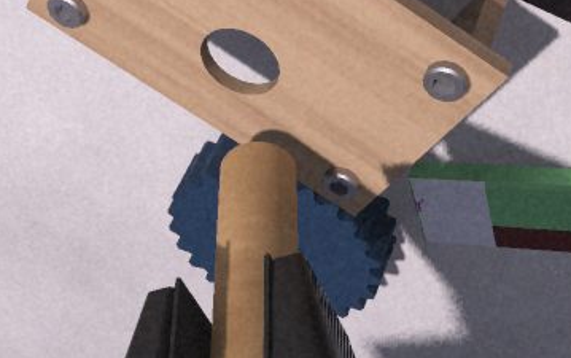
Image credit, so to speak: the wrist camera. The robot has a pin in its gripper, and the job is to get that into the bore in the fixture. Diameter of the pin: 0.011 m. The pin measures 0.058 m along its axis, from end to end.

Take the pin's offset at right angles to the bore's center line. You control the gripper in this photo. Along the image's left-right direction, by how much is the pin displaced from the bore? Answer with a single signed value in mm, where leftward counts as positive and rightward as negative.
-9.0 mm
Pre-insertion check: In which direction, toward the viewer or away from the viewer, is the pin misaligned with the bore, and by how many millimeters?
Away from the viewer, 12.2 mm
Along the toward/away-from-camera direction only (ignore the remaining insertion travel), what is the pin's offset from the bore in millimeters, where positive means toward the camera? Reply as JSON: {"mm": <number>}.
{"mm": -12.2}
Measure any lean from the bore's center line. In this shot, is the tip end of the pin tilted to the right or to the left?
It's tilted to the left.
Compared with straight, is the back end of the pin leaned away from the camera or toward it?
Toward the camera
